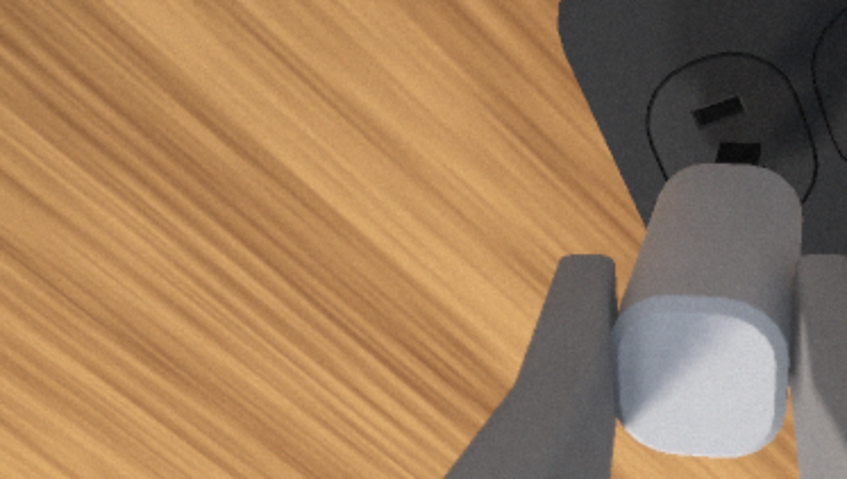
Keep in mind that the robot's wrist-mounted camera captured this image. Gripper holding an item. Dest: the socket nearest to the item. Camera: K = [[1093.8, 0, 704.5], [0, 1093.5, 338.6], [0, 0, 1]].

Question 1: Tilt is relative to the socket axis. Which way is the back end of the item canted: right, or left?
It's canted left.

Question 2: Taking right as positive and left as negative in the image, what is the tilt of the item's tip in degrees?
5°

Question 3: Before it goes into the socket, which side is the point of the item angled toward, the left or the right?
It's angled toward the right.

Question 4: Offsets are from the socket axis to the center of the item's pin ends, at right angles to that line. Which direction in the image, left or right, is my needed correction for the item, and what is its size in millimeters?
Left, 1 mm

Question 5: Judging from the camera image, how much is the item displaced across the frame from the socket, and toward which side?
1 mm toward the right

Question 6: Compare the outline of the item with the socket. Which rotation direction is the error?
Clockwise

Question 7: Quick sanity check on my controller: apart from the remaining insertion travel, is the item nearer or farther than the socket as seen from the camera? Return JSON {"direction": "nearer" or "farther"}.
{"direction": "farther"}

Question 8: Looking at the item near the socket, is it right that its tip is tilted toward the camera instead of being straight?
No

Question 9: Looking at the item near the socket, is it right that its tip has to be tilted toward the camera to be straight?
Yes

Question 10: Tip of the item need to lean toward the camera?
Yes
